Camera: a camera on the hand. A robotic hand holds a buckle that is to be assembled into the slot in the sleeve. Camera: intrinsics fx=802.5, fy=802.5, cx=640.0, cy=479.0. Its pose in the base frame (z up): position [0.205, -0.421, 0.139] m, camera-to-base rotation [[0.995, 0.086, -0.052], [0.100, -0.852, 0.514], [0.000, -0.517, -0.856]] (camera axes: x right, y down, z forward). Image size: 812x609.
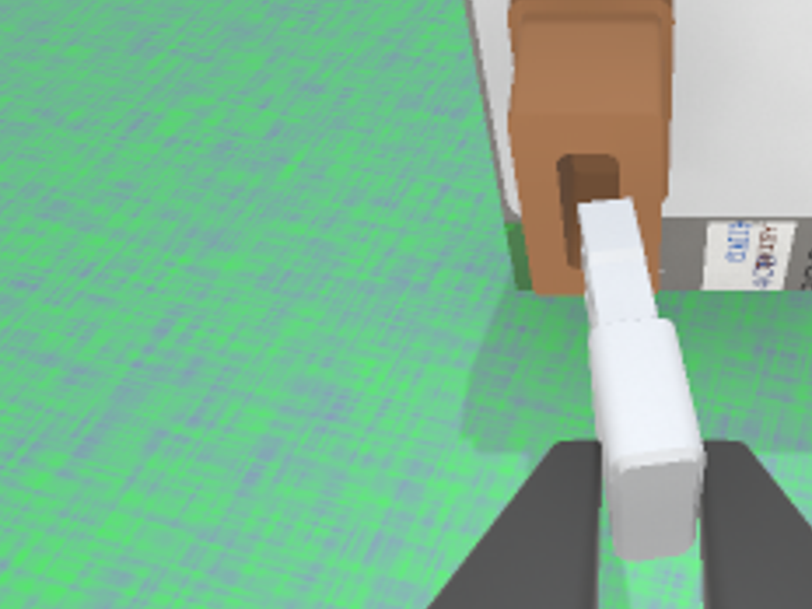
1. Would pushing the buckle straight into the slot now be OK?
No. Swing the buckle's back end 9° left, pivoting on its leading end. Shift the buckle 3 mm left and 2 mm away from the camera. Then push it straight in.
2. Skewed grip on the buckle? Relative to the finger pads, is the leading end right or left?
Left
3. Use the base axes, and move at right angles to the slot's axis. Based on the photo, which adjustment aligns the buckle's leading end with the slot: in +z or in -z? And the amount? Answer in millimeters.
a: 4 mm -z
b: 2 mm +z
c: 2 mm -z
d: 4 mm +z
c
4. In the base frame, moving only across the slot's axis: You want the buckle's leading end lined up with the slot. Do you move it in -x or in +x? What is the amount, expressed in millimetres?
-x, 3 mm
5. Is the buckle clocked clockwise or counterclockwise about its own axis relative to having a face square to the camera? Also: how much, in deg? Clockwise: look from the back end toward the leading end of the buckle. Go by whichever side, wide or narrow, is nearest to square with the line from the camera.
Clockwise, 6°
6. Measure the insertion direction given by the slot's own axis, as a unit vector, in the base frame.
[-0.10, 0.99, 0.00]
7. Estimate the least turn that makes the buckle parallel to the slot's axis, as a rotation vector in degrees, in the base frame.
[1, 0, -9]
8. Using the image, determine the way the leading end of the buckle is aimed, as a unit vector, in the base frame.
[-0.25, 0.97, -0.01]
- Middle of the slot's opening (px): (591, 216)
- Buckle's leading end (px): (607, 252)
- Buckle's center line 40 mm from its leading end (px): (652, 487)
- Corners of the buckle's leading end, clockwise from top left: (577, 203), (631, 197), (633, 295), (585, 300)
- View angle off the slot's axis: 41°
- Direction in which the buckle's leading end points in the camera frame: [-0.15, -0.84, 0.52]
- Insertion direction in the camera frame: [0.00, -0.86, 0.52]
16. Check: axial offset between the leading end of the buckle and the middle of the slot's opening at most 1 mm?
No
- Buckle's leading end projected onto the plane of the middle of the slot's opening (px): (608, 207)
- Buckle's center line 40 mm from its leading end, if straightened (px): (599, 493)
